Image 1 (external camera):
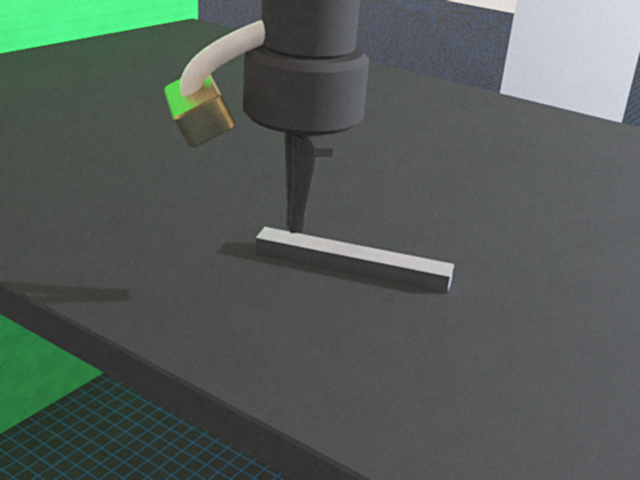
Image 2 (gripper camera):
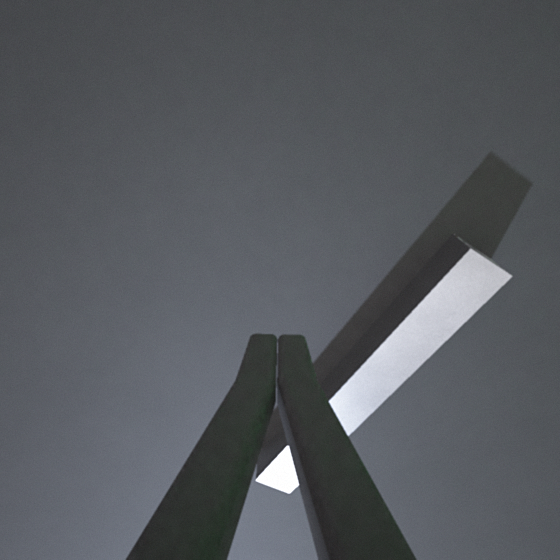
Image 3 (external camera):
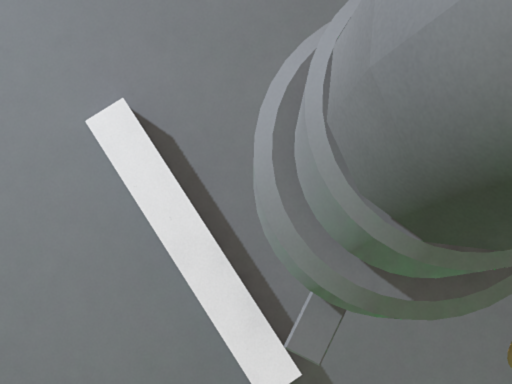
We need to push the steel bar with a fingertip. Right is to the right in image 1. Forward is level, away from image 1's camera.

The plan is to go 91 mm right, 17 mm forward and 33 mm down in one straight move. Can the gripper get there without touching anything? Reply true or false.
true
